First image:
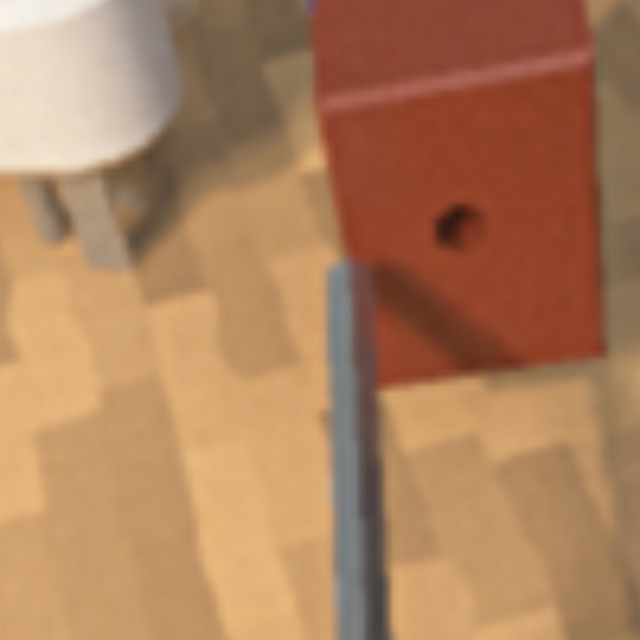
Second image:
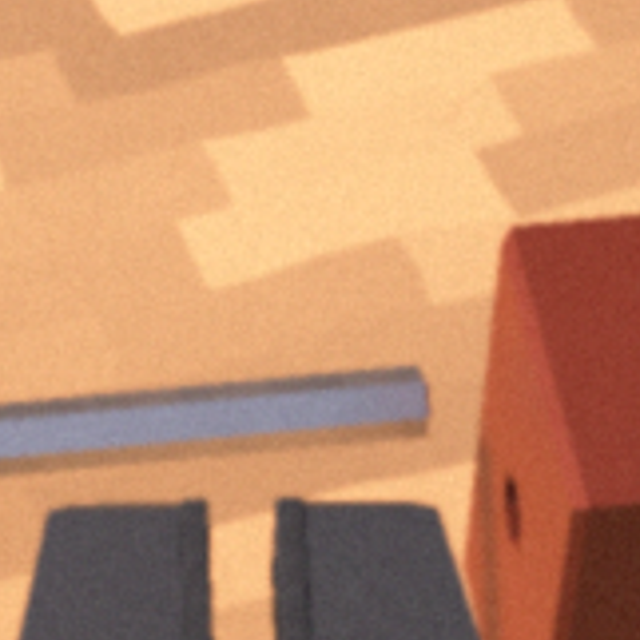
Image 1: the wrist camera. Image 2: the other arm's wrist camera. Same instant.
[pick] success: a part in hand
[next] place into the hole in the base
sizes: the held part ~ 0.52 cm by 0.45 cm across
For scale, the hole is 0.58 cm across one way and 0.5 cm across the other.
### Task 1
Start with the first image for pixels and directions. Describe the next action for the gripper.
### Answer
Twist the part 10° counterclockwise, as seen from its rear end. Shift the part 11.1 mm right and 1.1 mm towards the camera. Then push it straight in.
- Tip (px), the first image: (348, 277)
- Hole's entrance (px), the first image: (460, 228)
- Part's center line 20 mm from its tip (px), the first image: (354, 421)
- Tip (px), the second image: (425, 400)
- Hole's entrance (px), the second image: (512, 511)
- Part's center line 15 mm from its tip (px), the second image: (214, 420)
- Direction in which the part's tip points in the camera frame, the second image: [0.99, -0.09, 0.04]
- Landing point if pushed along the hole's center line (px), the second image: (481, 395)
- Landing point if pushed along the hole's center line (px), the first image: (347, 250)
